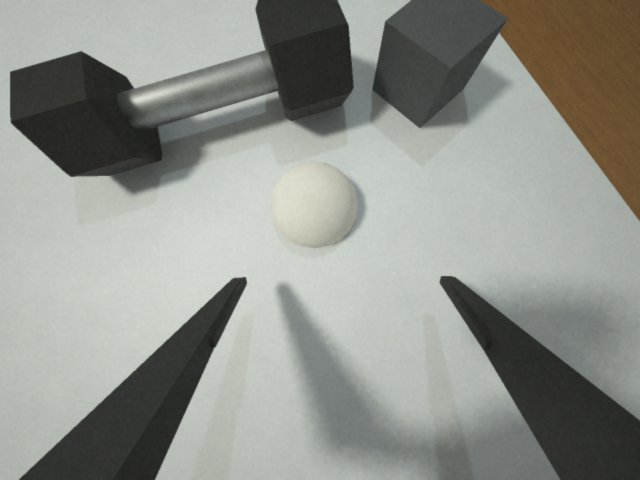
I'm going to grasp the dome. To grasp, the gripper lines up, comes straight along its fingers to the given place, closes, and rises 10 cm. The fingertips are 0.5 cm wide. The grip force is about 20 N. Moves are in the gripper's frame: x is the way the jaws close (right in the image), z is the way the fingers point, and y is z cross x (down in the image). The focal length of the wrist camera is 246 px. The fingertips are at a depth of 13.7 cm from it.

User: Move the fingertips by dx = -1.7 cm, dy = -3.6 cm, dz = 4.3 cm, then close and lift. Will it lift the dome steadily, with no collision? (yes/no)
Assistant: no

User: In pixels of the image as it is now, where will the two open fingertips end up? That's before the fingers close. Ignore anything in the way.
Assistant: (231, 197) and (395, 194)

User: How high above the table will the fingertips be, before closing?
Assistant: 1.9 cm

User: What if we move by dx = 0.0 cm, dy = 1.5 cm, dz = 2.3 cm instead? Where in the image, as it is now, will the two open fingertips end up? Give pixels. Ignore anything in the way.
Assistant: (261, 277) and (421, 276)

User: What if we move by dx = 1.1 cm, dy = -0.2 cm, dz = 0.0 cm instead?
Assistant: (266, 276) and (461, 275)

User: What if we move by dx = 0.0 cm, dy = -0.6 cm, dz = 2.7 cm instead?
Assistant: (257, 248) and (424, 246)

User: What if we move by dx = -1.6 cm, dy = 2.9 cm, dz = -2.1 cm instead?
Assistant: (215, 345) and (414, 347)
